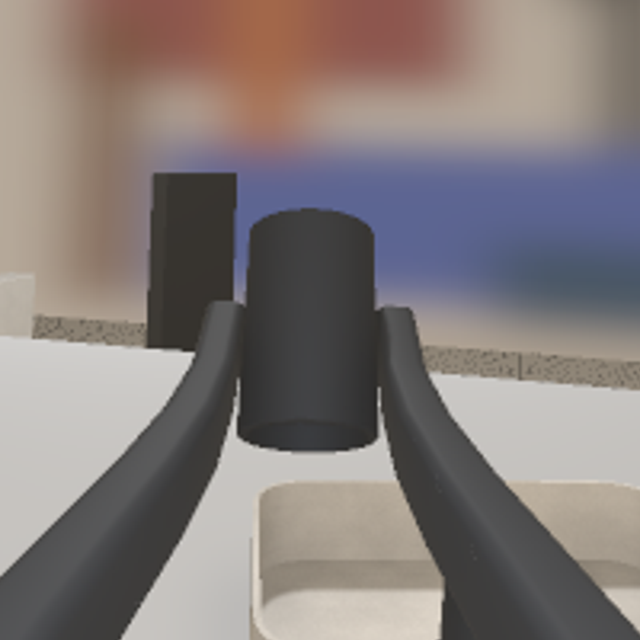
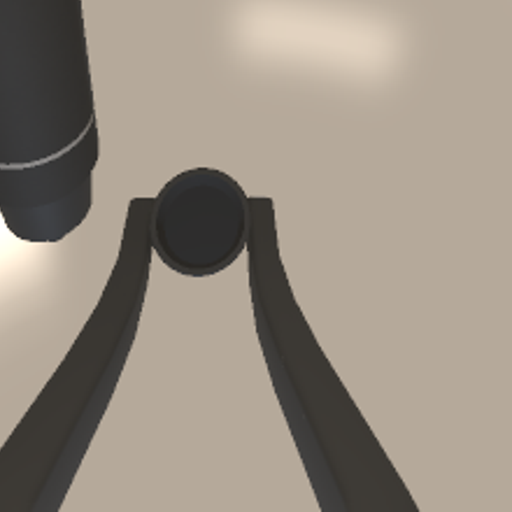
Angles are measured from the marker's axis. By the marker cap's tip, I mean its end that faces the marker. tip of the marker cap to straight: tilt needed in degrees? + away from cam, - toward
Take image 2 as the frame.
+29°
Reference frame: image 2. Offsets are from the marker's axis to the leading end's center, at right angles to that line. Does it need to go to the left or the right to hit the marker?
left
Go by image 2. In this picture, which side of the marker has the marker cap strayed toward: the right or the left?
It has strayed toward the right.
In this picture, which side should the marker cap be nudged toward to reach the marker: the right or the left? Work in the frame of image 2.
It should be nudged toward the left.
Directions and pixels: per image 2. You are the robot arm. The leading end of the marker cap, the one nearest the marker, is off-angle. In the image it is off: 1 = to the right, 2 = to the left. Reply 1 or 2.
2
